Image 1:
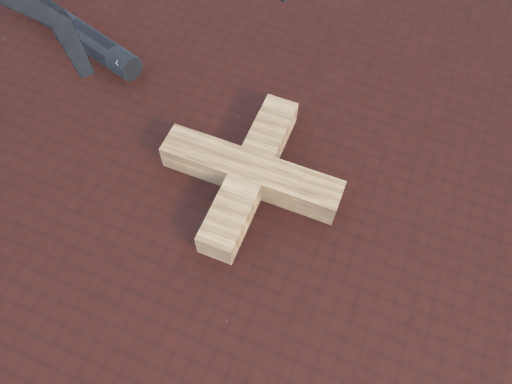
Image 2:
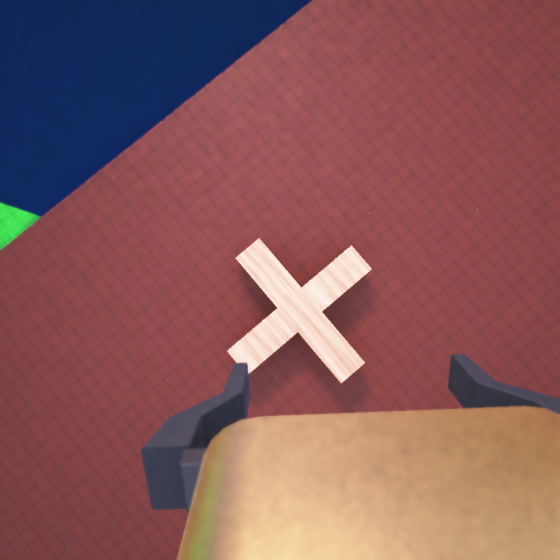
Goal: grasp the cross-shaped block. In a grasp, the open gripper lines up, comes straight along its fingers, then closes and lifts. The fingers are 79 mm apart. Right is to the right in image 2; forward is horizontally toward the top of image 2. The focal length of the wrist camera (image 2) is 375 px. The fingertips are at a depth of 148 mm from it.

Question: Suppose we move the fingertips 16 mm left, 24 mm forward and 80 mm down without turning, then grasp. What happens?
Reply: It's held firmly, and lifts cleanly.

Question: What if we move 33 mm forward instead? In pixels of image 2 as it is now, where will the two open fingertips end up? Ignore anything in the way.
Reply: [249, 294] and [447, 286]

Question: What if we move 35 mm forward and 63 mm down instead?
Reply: [259, 294] and [399, 288]

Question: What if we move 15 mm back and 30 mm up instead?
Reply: [239, 447] and [492, 437]

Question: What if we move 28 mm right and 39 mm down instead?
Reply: [313, 363] and [472, 356]

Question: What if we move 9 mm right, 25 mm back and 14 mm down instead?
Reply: [271, 432] and [457, 425]

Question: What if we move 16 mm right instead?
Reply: [288, 379] and [489, 371]

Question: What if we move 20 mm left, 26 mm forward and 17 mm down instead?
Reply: [208, 312] and [386, 304]

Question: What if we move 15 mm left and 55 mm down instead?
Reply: [230, 357] and [376, 352]
